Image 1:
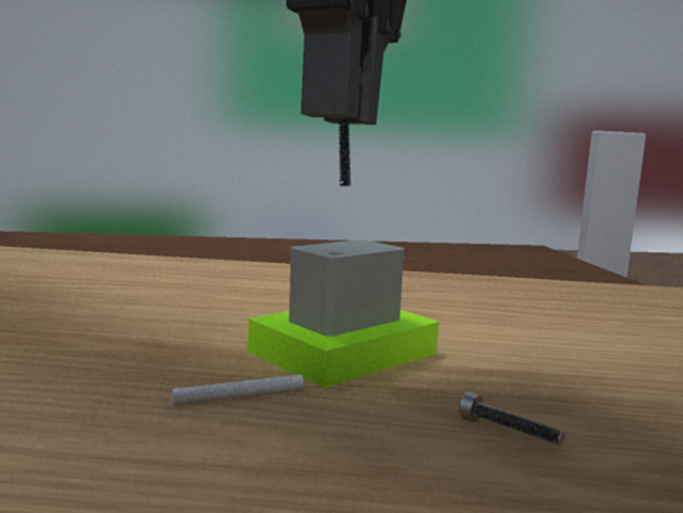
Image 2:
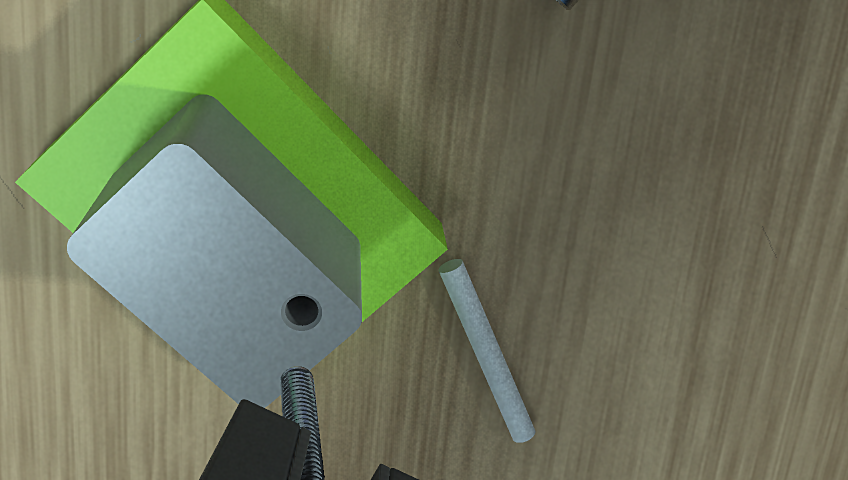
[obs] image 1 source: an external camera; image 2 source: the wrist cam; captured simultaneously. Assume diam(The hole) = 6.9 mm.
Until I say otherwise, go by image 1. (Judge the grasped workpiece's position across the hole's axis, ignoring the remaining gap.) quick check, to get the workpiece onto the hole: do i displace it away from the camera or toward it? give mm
away from the camera, 1 mm
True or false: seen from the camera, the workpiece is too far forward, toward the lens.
True
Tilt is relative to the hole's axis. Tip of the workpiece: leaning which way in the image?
Right
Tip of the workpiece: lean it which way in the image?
Left
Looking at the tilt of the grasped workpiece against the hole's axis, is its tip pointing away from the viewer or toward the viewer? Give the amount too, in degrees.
5° away
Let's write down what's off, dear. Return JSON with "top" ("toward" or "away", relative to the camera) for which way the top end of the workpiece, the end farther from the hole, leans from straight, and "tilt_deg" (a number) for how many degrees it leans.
{"top": "toward", "tilt_deg": 5}
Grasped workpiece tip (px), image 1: x=345, y=185
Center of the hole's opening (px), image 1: x=335, y=253
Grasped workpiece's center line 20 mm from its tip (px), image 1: x=344, y=144
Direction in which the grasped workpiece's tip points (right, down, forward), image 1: [0.03, 0.96, 0.27]
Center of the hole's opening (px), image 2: x=301, y=312
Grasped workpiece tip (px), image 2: x=296, y=379
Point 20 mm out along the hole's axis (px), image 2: x=297, y=358
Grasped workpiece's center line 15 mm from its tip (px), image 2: x=301, y=430
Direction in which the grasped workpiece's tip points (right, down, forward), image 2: [-0.16, -0.43, 0.89]
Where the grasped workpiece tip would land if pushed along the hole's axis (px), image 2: x=304, y=298
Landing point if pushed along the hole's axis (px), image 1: x=342, y=253
